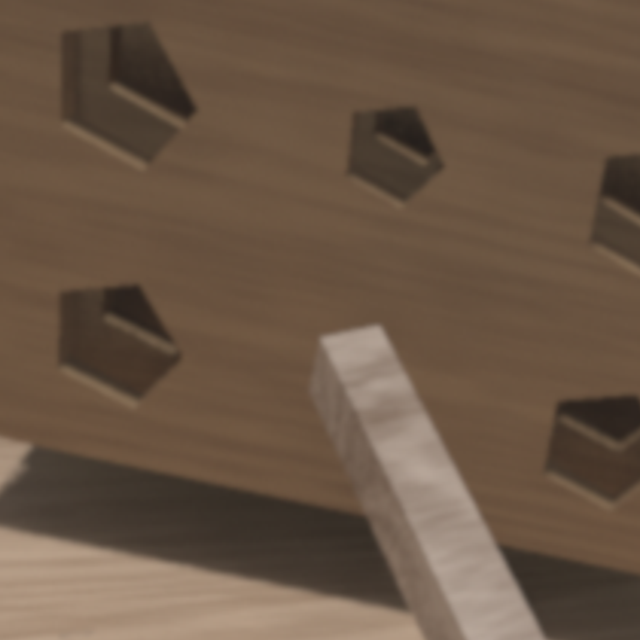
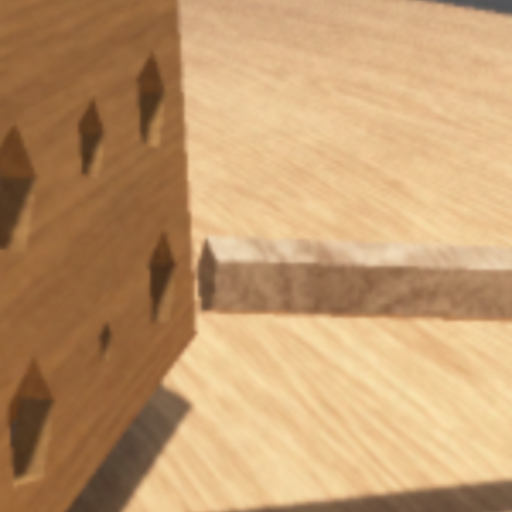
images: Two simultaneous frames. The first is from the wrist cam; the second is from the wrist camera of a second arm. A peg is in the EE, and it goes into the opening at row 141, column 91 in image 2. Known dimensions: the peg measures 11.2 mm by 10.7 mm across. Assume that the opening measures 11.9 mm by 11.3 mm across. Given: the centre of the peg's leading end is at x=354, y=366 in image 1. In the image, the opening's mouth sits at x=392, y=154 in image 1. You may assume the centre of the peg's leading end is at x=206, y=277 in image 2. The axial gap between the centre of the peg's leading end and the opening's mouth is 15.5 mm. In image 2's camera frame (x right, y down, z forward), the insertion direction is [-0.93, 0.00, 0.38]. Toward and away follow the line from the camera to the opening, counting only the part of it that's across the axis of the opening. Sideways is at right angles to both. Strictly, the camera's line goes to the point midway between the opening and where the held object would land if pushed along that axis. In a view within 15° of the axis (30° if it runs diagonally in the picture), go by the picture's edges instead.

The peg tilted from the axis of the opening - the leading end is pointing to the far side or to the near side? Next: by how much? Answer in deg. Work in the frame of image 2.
Near side, 29°
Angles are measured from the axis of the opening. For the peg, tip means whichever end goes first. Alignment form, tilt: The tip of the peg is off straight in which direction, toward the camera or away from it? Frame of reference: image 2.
The tip is off straight by 29° toward the camera.
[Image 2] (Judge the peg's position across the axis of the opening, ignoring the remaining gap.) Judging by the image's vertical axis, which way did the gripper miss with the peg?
Down
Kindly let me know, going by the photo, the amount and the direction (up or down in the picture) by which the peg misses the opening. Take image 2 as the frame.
Down, 19 mm
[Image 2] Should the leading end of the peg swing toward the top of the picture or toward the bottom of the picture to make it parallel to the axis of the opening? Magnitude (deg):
Down, 1°
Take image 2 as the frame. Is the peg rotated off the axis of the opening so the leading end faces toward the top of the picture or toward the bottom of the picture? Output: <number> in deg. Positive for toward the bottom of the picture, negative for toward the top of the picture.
-1
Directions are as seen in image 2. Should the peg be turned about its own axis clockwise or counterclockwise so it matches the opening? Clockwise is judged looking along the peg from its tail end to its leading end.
Counterclockwise
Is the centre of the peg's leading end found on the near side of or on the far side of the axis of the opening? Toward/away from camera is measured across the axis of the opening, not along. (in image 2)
Far side
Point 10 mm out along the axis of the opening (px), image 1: x=377, y=178
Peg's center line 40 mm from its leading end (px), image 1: x=464, y=588
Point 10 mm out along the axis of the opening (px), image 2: x=159, y=140
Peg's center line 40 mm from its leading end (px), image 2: x=474, y=286
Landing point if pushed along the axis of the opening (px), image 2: x=102, y=273
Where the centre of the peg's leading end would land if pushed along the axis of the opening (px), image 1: x=377, y=319
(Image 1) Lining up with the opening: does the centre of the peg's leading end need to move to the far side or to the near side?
Near side
